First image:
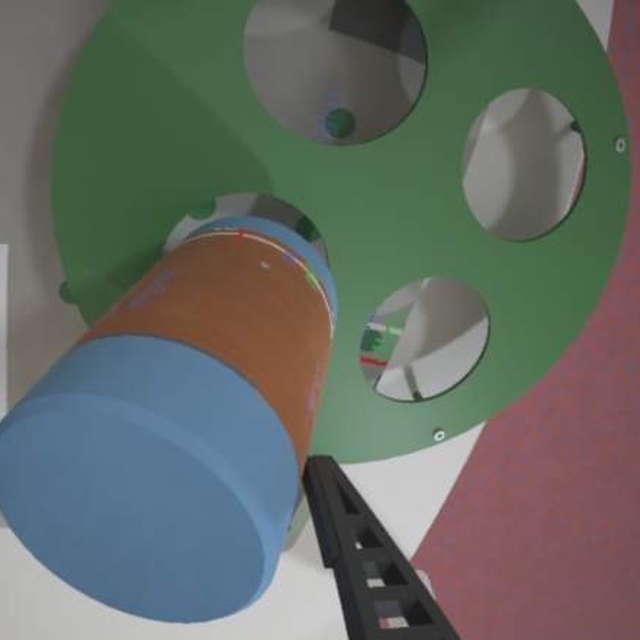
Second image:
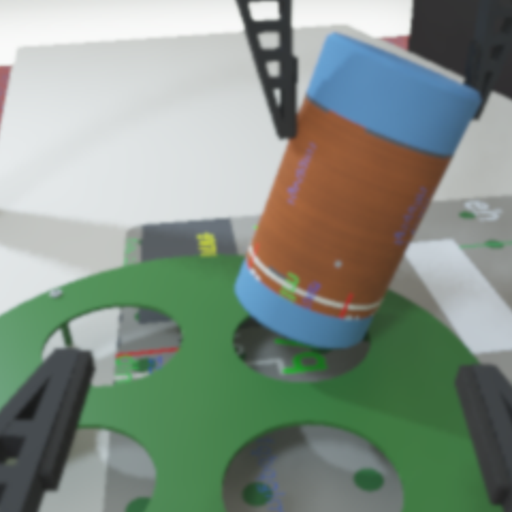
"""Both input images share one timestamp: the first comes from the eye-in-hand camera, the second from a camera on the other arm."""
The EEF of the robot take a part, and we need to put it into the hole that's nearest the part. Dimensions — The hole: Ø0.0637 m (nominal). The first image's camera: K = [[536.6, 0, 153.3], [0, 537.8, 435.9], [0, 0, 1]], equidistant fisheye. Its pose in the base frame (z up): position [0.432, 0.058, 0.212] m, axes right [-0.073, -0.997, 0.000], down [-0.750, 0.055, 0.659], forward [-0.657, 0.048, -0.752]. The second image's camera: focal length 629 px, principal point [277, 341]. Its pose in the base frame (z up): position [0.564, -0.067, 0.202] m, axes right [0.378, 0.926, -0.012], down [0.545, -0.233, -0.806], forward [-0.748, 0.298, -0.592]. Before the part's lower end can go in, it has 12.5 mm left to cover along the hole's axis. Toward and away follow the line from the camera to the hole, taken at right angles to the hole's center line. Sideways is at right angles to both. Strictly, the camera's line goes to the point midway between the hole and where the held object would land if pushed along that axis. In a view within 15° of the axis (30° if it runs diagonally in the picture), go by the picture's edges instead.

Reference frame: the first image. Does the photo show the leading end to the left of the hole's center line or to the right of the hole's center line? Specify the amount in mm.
Left, 1.6 mm

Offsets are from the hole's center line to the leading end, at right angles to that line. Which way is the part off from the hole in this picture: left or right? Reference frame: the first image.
left

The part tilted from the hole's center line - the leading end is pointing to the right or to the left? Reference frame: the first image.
Right

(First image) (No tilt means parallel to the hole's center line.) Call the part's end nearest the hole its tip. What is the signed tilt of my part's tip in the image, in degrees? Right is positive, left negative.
19°

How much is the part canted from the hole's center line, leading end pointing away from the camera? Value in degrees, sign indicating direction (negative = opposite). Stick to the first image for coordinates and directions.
9

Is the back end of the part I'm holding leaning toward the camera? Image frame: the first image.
Yes.

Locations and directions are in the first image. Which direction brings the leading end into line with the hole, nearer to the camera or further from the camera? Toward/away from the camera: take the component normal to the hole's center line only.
Nearer

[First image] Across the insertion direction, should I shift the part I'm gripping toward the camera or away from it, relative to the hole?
I should shift it toward the camera.
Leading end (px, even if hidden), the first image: [249, 300]
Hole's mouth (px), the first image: [245, 275]
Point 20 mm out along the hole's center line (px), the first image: [253, 300]
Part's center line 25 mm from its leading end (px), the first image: [231, 331]
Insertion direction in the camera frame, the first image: [0.00, -0.66, 0.75]
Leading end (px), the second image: [299, 311]
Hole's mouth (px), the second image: [301, 337]
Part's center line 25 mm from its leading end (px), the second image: [319, 263]
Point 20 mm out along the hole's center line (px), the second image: [302, 301]
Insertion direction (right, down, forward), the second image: [0.01, 0.81, 0.59]
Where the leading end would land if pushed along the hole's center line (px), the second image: [299, 333]
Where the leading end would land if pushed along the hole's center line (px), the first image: [244, 285]
